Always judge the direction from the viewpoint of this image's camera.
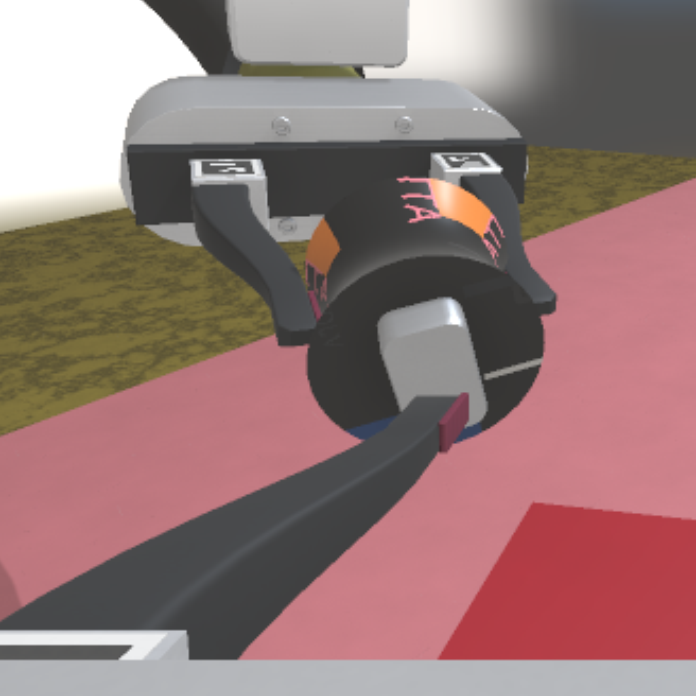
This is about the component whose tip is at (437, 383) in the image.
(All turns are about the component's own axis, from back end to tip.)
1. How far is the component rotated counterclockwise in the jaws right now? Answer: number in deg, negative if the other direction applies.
+15
